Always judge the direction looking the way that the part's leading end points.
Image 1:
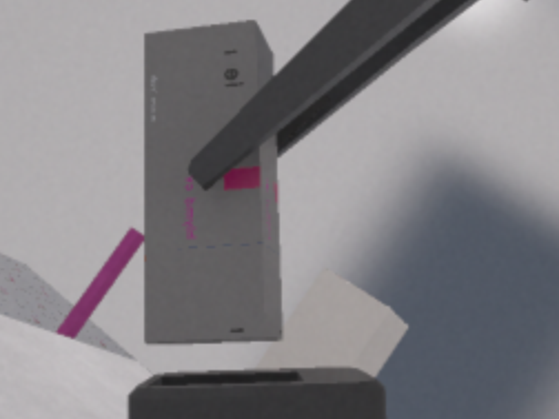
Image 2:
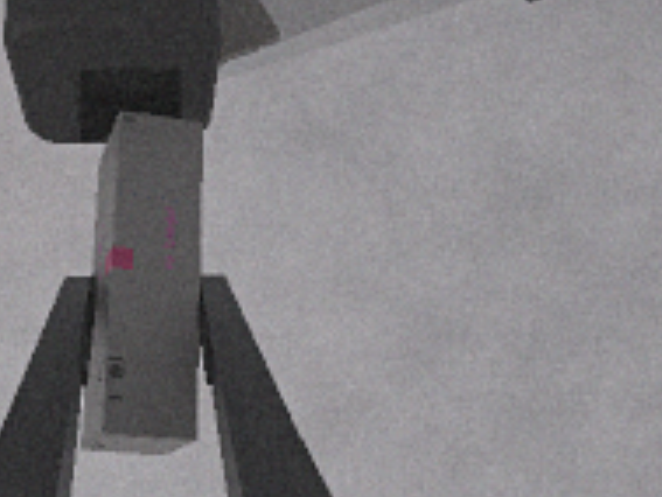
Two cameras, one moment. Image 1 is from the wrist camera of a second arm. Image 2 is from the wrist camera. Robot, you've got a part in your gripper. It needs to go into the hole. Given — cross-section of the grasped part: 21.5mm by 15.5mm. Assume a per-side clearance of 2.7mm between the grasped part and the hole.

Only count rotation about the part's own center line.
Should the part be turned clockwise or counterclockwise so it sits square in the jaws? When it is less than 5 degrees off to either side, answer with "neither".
counterclockwise
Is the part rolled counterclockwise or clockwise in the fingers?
clockwise
